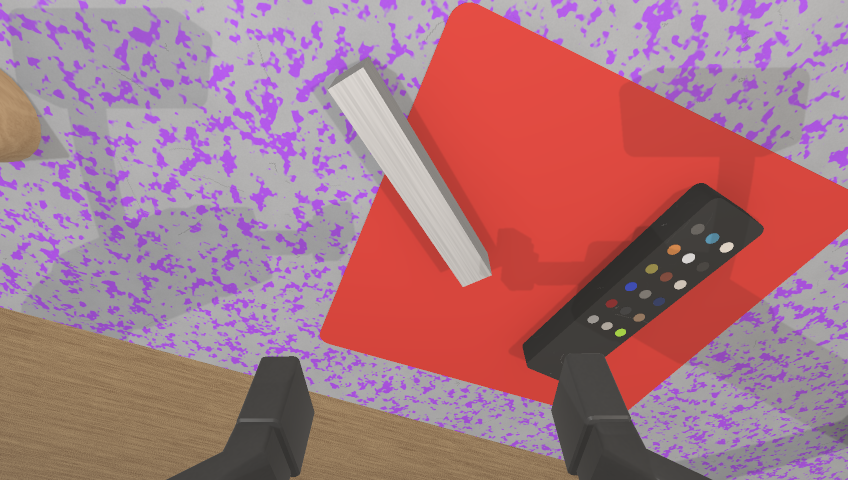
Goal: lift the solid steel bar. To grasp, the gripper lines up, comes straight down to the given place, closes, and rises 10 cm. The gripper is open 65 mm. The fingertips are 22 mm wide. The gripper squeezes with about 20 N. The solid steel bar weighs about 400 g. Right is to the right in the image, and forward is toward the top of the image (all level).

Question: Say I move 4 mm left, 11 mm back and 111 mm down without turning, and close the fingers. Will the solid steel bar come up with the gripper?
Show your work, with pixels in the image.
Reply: Open fingertips: (353, 206) and (486, 204)
Their height above the table: 28 mm
Way in: clear.
Between the pads: nothing. They close 7 mm short of it.
Answer: No

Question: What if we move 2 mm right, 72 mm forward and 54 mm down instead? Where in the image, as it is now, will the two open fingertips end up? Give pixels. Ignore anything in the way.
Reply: (319, 45) and (564, 40)

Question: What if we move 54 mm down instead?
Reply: (340, 259) and (518, 257)

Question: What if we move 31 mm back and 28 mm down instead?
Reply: (339, 372) and (521, 370)

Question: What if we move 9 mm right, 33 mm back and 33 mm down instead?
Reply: (367, 364) and (542, 362)

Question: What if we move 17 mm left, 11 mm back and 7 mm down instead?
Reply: (261, 389) and (486, 387)

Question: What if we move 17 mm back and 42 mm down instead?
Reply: (341, 316) and (519, 314)

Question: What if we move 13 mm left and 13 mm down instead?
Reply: (272, 346) and (499, 344)
